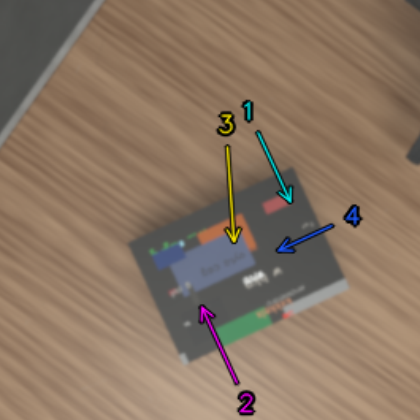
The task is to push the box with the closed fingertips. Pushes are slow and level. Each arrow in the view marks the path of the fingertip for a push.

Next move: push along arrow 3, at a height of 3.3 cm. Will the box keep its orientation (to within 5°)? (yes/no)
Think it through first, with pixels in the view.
The push goes from (227, 146) to (234, 241).
In the view, it goes mostly down.
The center of mass is at (236, 267).
The push's line passes through the center of mass.
Pushing down, through the center of mass, slides it with almost no turn.
Answer: yes
